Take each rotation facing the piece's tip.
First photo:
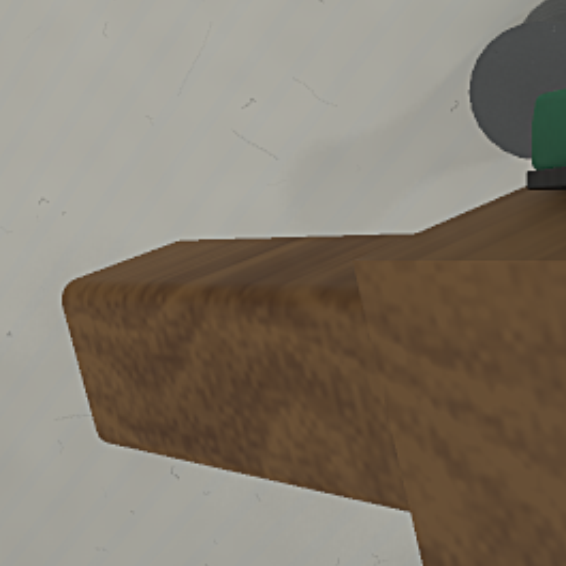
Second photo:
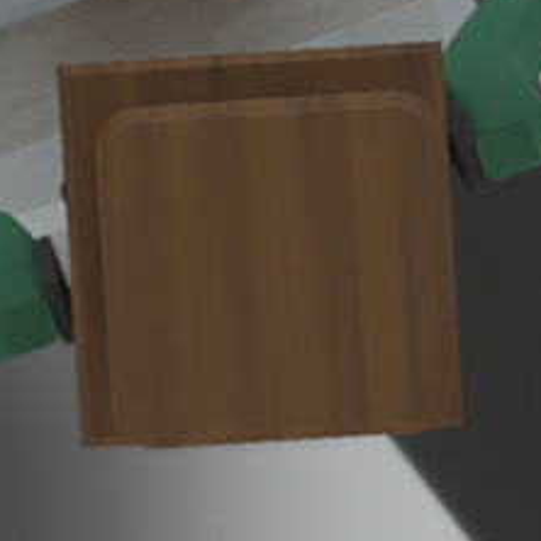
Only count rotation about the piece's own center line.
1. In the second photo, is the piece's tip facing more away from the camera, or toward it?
Toward

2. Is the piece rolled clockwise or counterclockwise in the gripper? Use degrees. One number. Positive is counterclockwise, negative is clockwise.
-17
